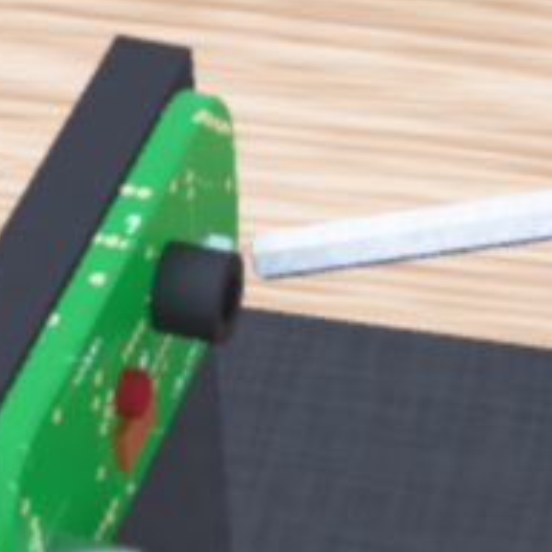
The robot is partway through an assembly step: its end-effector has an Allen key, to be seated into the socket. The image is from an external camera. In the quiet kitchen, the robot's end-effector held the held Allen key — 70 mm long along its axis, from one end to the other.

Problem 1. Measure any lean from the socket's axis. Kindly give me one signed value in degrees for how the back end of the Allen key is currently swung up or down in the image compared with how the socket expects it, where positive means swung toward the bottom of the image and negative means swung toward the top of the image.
-18°
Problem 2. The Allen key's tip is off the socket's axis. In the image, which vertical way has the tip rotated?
Down
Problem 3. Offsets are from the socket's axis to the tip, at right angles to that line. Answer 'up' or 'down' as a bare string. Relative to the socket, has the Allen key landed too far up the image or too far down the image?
up
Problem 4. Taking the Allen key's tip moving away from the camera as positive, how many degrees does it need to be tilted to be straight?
-6°
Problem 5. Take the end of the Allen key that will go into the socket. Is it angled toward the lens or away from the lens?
Away from the lens
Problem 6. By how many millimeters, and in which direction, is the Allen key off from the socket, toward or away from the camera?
3 mm away from the camera
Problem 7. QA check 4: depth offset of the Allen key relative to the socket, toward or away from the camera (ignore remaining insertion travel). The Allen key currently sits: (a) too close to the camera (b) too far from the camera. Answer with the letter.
b
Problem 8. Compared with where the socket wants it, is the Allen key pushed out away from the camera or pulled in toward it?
Pushed out
